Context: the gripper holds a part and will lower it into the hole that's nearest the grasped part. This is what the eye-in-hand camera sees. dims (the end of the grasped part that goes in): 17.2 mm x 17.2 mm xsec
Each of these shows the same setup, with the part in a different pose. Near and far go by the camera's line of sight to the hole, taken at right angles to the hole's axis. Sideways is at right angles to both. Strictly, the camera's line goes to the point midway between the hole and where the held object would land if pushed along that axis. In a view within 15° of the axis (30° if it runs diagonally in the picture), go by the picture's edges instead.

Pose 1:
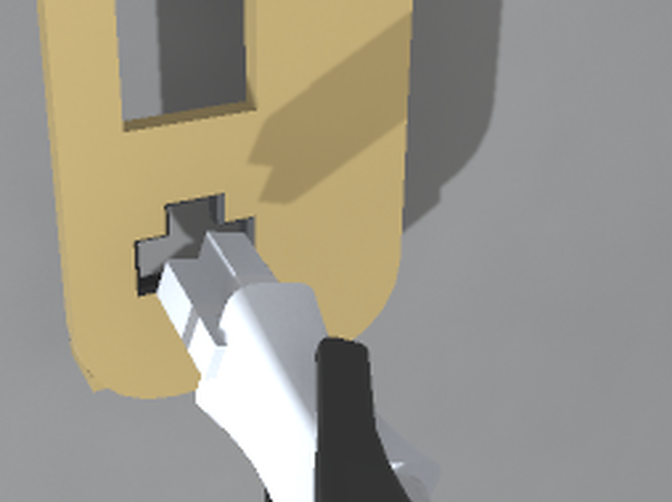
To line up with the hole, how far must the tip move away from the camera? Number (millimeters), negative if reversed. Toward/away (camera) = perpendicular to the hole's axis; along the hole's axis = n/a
4.0

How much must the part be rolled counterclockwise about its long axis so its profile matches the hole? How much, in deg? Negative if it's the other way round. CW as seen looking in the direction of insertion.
14

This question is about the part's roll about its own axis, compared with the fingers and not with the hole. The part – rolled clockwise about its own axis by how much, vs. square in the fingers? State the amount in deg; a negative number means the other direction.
0

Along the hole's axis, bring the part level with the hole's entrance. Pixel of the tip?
(182, 242)

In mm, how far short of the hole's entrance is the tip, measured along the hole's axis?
12.1 mm

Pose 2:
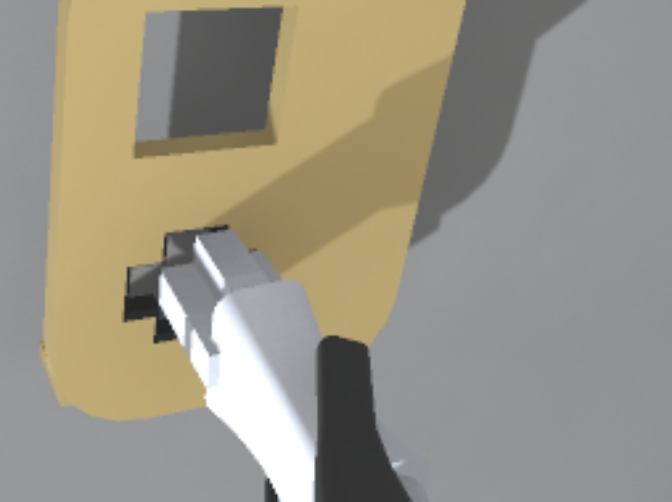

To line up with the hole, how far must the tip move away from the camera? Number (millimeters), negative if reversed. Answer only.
0.0

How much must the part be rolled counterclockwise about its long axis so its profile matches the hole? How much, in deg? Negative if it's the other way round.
-3

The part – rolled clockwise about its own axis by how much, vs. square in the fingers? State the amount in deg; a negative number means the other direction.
-12

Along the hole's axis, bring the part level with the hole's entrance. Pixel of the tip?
(209, 273)

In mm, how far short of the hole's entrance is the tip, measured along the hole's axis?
0.3 mm
